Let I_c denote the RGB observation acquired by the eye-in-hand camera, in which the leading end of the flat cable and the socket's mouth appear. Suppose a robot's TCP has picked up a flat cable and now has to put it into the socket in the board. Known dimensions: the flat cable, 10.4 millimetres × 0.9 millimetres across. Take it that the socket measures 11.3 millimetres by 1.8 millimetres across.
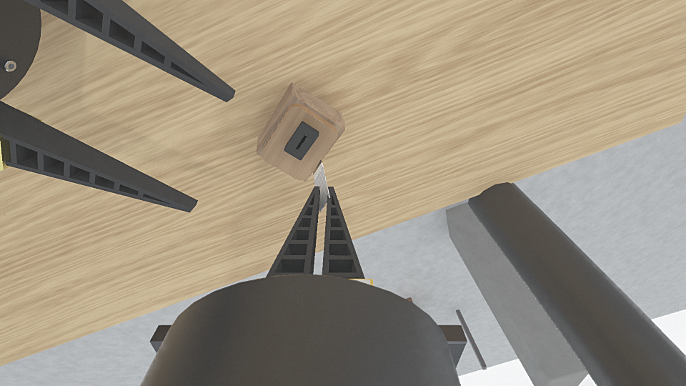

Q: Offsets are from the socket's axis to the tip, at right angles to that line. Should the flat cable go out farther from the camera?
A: No
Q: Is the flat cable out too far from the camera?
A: Yes
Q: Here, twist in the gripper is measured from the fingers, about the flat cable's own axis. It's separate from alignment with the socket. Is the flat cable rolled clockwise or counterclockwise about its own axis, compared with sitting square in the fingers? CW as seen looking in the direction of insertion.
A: Clockwise
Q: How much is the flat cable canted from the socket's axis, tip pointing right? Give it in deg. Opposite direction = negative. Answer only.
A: -8
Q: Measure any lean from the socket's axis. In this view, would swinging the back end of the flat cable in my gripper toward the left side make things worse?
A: No
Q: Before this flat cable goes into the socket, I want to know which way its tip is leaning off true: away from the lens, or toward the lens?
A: Away from the lens
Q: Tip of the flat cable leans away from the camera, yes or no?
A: Yes
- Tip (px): [317, 166]
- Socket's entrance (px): [301, 142]
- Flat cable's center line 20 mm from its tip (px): [320, 182]
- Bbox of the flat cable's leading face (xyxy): [312, 159, 322, 172]
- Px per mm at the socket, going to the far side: 1.4
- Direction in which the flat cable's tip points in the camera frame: [-0.16, -0.57, 0.81]
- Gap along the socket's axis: 12 mm
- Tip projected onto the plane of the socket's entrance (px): [318, 157]
